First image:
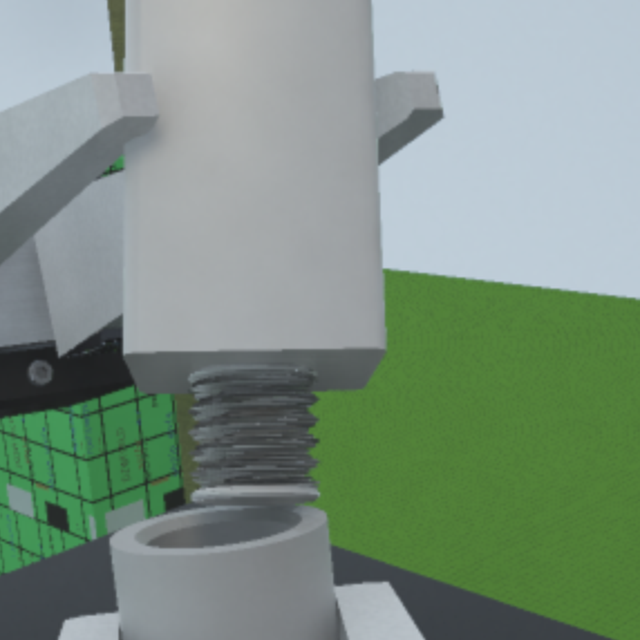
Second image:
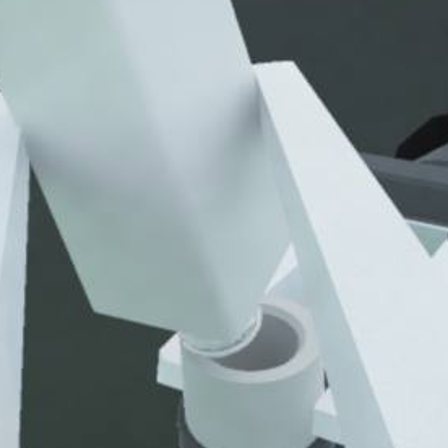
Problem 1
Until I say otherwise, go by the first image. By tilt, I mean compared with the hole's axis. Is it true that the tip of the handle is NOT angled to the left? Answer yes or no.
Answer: no
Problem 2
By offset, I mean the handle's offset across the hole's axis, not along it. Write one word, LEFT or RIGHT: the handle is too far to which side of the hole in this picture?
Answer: RIGHT
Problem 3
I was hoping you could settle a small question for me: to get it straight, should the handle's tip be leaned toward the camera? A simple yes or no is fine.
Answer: No
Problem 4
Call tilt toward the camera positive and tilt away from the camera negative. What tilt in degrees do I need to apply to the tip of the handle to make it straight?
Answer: -16°
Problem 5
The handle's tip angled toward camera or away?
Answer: toward
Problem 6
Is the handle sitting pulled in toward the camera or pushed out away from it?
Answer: Pushed out away from the camera, 2.2 mm.
